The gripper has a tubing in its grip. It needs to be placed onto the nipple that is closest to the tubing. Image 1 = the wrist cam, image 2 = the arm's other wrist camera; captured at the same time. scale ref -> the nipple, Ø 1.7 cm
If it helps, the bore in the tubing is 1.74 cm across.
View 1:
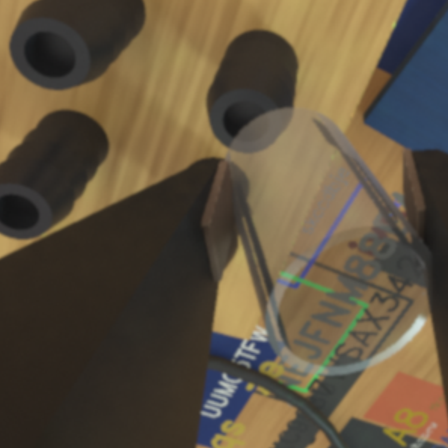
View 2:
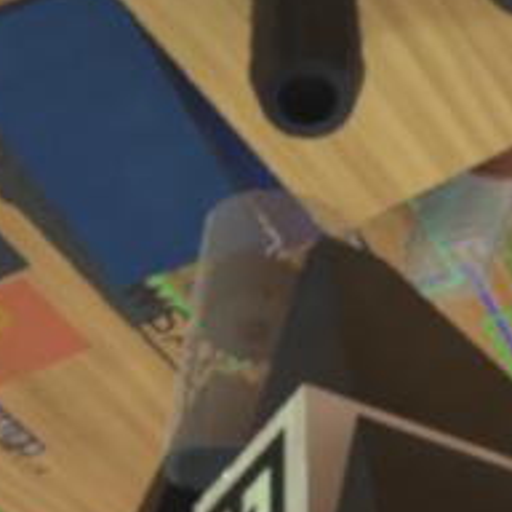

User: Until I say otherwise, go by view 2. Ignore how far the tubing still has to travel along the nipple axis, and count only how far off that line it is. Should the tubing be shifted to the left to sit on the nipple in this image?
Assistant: No
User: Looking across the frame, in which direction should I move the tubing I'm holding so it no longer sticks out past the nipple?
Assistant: To the right.
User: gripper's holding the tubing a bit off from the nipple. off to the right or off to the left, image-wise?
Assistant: to the left
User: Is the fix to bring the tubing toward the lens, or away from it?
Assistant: Toward the lens, 8 mm.
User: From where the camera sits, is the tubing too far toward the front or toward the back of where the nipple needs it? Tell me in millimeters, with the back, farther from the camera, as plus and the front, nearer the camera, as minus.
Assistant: +8 mm
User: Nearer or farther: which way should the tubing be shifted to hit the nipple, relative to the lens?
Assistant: Nearer
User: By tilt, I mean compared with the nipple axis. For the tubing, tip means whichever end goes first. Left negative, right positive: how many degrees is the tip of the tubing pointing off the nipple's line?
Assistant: 7°
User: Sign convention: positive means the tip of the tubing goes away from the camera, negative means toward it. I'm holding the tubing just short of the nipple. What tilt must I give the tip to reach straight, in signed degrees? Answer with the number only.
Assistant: 15
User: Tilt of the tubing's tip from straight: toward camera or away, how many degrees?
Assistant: Toward, 15°
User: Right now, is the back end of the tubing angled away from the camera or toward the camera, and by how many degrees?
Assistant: Away from the camera, 15 degrees
